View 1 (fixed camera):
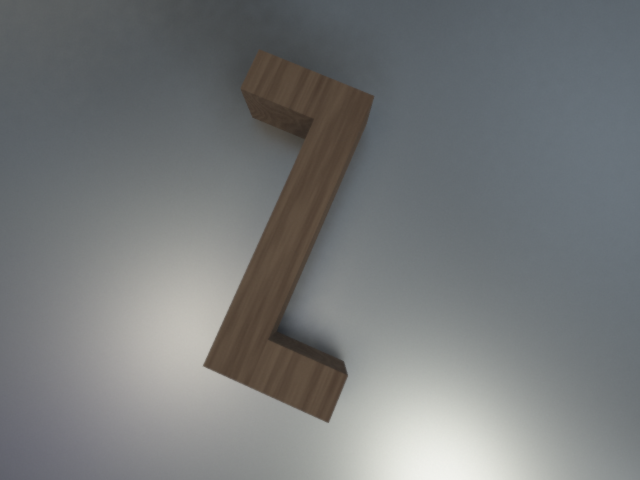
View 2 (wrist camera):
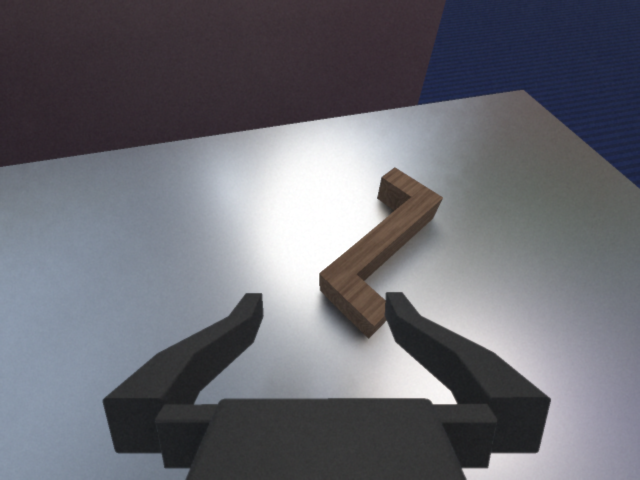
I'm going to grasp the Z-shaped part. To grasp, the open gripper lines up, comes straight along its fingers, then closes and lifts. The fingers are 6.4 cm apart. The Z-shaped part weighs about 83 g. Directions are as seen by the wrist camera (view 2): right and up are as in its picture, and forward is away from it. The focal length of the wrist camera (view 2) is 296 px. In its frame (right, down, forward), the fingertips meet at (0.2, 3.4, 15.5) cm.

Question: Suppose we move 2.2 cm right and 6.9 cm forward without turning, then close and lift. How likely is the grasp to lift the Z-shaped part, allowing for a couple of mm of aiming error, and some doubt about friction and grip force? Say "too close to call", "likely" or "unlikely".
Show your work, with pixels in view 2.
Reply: Open fingertips: (309, 284) and (393, 284)
Their height above the table: 3.3 cm
Way in: clear.
The fingers overlap it by 0.5 cm from their tips.
They meet a corner or a slope.
That's too steep for friction to hold.
Answer: unlikely

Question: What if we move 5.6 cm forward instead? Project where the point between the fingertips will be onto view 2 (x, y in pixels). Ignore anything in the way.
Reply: (322, 287)

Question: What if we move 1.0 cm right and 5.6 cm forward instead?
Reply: (336, 287)

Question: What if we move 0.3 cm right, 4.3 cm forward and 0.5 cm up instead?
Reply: (327, 283)

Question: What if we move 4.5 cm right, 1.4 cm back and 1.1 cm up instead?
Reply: (418, 287)

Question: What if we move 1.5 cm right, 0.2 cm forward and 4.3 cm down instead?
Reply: (352, 384)

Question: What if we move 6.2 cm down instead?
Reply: (324, 423)

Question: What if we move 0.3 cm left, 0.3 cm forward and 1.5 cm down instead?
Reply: (318, 331)

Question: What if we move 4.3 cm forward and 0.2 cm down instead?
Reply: (323, 293)
